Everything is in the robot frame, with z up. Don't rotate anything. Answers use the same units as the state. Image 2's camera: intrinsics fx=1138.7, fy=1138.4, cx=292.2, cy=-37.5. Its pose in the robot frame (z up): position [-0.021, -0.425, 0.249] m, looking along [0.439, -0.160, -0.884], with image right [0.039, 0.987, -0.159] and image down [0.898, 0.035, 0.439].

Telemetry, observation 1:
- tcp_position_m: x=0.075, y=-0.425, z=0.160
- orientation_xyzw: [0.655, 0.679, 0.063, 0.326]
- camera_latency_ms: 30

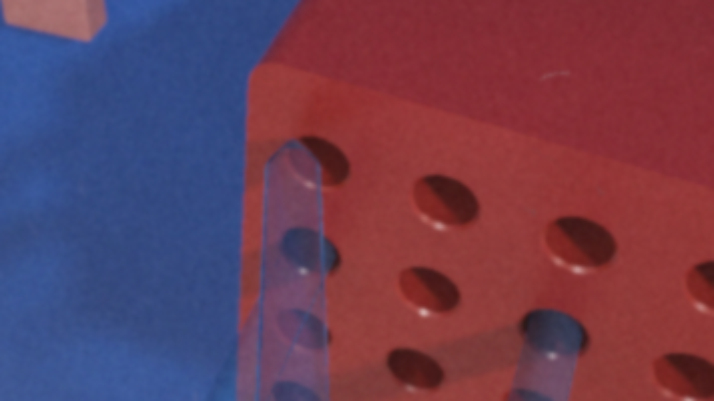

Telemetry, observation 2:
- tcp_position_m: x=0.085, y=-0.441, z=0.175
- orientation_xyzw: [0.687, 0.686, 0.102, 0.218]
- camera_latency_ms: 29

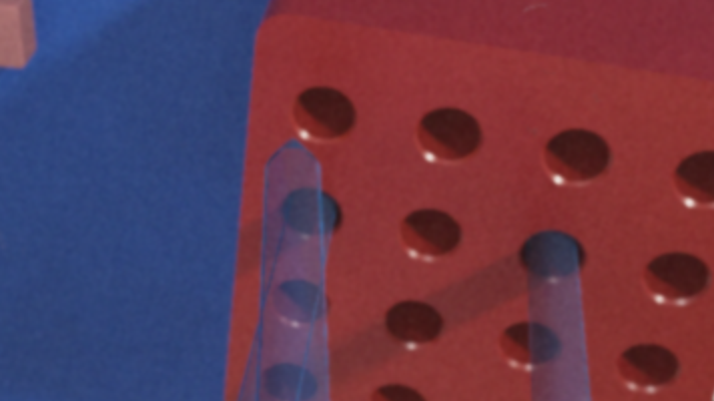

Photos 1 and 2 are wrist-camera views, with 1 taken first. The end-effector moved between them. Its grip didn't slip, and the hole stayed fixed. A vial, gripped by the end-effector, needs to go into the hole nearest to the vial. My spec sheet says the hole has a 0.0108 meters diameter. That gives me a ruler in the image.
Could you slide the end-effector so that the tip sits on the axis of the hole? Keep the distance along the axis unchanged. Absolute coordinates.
x=0.087, y=-0.438, z=0.175
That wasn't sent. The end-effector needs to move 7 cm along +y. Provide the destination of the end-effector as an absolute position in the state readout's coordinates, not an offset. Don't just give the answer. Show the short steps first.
Now at x=0.085, y=-0.441, z=0.175
Move by x=0.000, y=0.070, z=0.000
x: 0.085 + 0.000 = 0.085
y: -0.441 + 0.070 = -0.371
z: 0.175 + 0.000 = 0.175
=> x=0.085, y=-0.371, z=0.175
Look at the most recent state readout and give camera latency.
29 ms
